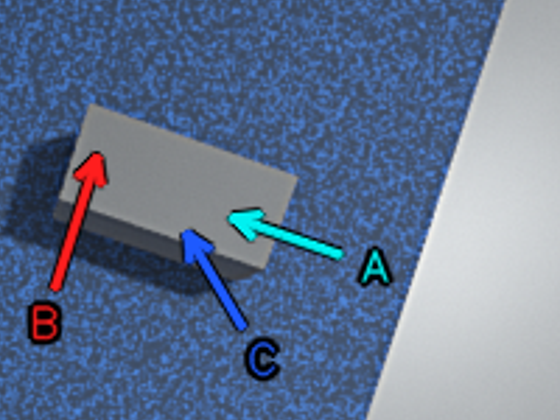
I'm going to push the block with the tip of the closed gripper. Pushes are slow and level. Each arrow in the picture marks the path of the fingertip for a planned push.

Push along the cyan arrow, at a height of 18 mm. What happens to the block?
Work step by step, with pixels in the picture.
The push goes from [338, 254] to [234, 217].
In the picture, it goes mostly left.
The center of mass is at [168, 198]. Projected to the push's height, it's at [171, 195].
The push's line passes through the center of mass.
Pushing left, through the center of mass, slides it with almost no turn.
Answer: It slides along with almost no turn.
